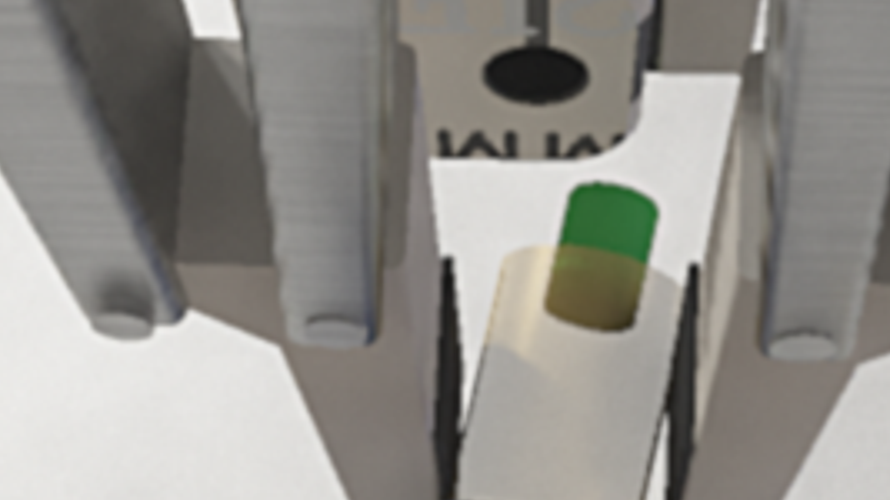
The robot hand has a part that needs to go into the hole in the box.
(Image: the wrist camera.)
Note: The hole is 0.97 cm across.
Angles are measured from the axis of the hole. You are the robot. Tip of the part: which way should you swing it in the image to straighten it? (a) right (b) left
b
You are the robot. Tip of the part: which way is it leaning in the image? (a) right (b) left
a
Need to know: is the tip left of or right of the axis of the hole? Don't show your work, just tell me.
Right
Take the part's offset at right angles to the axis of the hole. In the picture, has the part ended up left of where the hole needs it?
No
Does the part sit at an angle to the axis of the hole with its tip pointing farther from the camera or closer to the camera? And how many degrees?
Closer, 6 degrees
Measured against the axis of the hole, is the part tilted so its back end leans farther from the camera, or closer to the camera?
Farther
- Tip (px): (614, 201)
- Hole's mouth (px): (535, 76)
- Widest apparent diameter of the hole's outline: 99 px
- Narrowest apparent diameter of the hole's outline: 55 px
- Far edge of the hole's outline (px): (535, 103)
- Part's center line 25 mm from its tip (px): (557, 451)
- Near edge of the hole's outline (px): (535, 47)
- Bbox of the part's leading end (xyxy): [571, 180, 658, 220]
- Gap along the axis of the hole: 1.3 cm
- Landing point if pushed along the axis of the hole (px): (619, 80)
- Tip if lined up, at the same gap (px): (530, 197)
